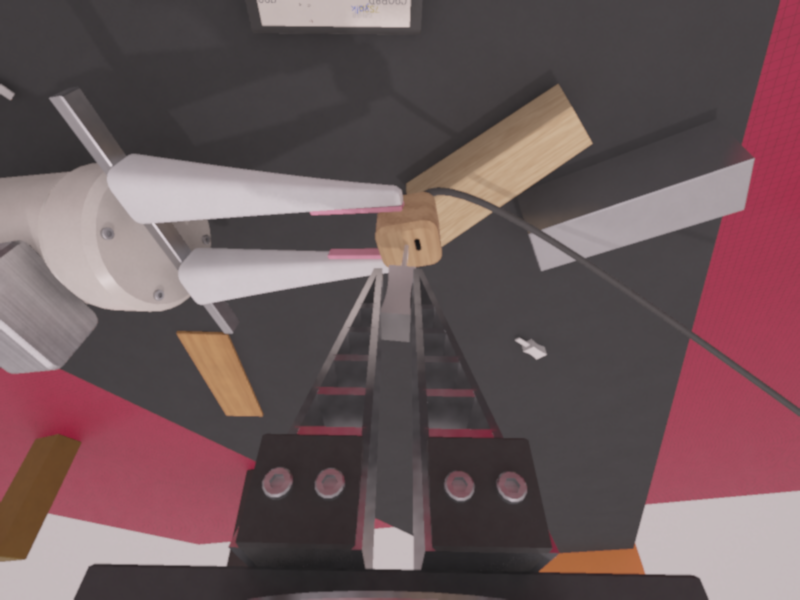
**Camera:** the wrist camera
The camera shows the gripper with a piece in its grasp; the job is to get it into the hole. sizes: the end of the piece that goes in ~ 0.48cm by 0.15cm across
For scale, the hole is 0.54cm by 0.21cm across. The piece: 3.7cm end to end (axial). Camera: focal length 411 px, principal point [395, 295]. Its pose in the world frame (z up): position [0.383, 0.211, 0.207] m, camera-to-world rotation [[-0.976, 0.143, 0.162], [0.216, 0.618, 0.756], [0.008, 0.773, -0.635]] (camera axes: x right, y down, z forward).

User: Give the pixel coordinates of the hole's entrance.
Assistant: [417, 244]

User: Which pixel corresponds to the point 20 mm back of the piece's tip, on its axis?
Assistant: [400, 288]

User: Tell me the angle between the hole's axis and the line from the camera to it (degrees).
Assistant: 37

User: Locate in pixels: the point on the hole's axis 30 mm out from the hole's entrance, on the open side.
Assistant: [418, 307]

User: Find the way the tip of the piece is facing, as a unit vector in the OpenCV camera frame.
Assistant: [0.11, -0.67, 0.73]

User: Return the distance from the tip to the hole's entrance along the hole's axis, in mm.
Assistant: 1.0

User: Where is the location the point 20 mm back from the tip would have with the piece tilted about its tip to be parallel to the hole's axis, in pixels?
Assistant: [405, 289]

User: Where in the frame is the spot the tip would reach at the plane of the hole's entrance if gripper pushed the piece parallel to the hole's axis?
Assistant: [406, 248]

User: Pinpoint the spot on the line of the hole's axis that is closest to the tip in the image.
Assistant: [417, 246]

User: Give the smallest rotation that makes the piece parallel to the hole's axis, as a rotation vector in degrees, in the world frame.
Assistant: [-3, -4, 0]

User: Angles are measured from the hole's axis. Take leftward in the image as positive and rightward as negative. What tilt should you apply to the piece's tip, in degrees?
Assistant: 5°

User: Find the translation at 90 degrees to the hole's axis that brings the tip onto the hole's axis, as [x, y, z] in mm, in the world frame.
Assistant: [-4.1, -0.7, 0.0]

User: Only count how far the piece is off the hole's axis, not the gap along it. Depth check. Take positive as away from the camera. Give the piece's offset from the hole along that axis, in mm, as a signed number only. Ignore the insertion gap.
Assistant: +1.4

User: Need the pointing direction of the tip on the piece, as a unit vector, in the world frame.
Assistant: [-0.08, 0.16, -0.98]

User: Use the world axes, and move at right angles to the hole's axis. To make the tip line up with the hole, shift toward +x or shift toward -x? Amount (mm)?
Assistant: 4.1 mm -x

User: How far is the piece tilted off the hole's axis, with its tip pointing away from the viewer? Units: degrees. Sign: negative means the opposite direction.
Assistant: 2

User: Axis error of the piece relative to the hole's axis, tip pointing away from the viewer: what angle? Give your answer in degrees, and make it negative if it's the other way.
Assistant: 2

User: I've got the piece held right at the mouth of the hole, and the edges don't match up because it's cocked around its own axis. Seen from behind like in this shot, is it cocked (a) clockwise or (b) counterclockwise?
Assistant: a

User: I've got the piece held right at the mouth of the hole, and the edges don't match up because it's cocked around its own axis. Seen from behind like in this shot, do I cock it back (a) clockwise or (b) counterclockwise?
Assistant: b
